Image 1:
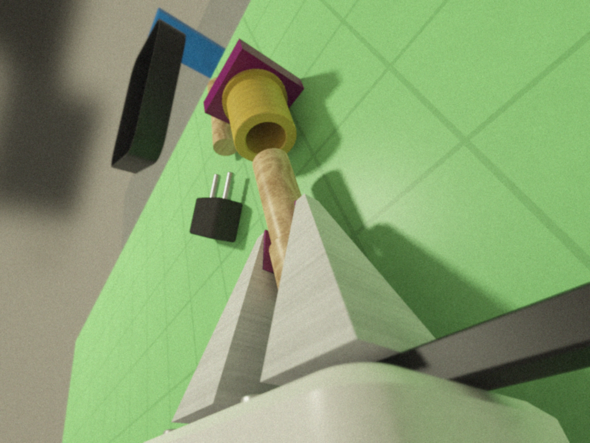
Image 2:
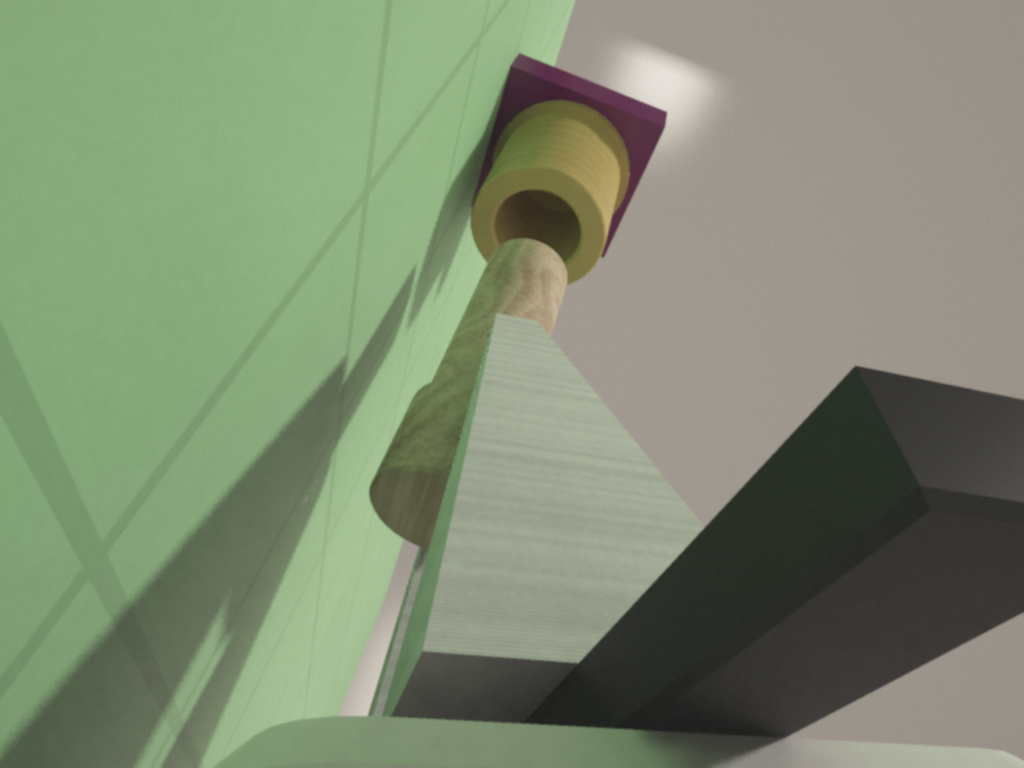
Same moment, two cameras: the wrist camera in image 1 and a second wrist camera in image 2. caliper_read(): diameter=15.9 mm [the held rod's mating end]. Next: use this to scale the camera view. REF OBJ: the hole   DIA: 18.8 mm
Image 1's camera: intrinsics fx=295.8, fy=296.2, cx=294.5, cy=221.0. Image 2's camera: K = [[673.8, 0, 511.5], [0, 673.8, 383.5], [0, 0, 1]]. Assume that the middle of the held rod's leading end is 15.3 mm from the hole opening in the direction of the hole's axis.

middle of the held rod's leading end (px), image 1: [270, 162]
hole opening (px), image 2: [536, 232]
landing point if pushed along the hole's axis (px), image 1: [264, 138]
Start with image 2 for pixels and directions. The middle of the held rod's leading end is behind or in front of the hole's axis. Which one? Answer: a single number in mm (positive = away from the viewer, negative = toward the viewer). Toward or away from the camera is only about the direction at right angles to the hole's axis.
0.1
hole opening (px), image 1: [266, 140]
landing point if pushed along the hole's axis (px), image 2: [542, 234]
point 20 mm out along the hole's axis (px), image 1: [275, 171]
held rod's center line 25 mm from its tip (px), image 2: [495, 355]
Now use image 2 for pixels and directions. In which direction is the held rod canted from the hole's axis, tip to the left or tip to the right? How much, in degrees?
0°
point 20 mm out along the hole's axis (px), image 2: [515, 284]
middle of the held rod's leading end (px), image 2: [527, 274]
